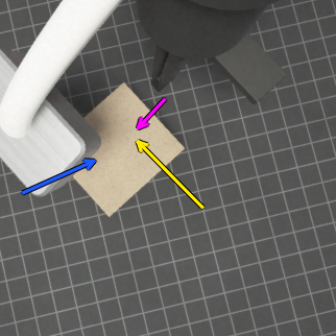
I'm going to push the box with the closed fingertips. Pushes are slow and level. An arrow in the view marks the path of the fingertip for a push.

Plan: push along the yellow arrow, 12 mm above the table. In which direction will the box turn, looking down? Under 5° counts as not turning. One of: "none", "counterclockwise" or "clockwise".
counterclockwise
